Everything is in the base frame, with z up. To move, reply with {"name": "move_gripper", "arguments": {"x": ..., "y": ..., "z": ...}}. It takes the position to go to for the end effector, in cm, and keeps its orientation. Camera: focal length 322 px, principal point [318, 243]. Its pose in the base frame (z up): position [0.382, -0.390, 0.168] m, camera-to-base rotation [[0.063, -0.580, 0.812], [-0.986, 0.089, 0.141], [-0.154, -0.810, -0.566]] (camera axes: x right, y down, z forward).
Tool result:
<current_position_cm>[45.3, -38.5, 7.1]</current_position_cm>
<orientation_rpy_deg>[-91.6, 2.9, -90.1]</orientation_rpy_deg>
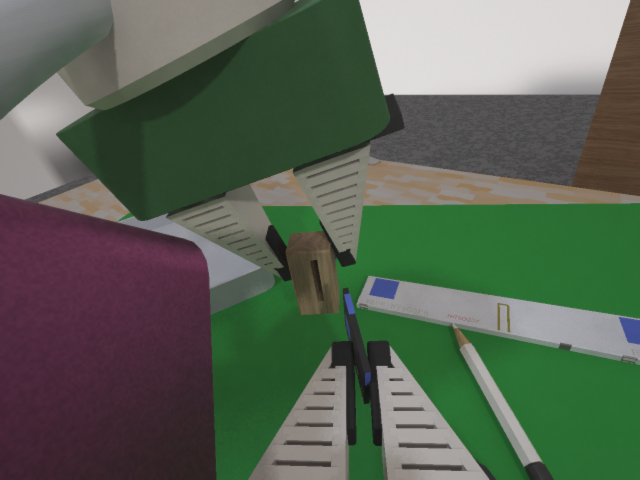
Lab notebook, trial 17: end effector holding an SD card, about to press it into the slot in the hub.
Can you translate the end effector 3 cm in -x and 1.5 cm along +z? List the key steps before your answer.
Now at [45.3, -38.5, 7.1]
Move by [-3.0, 0.0, 1.5]
x: 45.3 - 3.0 = 42.3
y: -38.5 + 0.0 = -38.5
z: 7.1 + 1.5 = 8.6
Final answer: {"name": "move_gripper", "arguments": {"x": 42.3, "y": -38.5, "z": 8.6}}
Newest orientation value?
[-91.6, 2.9, -90.1]
